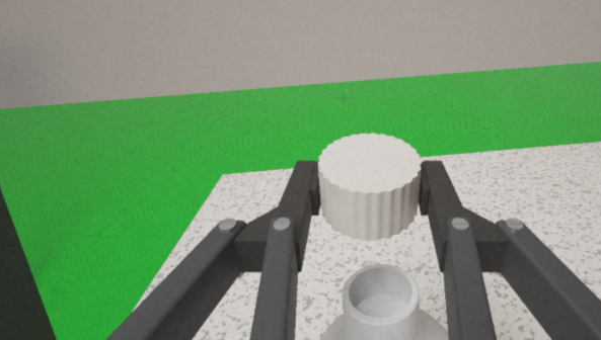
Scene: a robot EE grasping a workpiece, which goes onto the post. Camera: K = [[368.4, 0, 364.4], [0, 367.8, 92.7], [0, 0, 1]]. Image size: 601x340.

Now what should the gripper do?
Tilt the workpiece's top 4° left and 9° away from the camera, pivoting on its leading end. Move the workpiece 1.7 mm right and 6.7 mm towards the camera. Then push it straight on.

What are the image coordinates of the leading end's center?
[369, 203]

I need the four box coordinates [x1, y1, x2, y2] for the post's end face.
[343, 263, 417, 322]

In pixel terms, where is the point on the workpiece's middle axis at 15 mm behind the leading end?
[369, 169]

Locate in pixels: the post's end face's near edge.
[382, 322]

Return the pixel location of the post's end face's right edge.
[417, 287]

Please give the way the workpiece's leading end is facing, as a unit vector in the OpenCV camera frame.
[0.00, 0.91, 0.42]

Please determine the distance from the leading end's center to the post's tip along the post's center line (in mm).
32.5 mm

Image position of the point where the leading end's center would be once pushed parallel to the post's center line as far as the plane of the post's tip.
[374, 277]
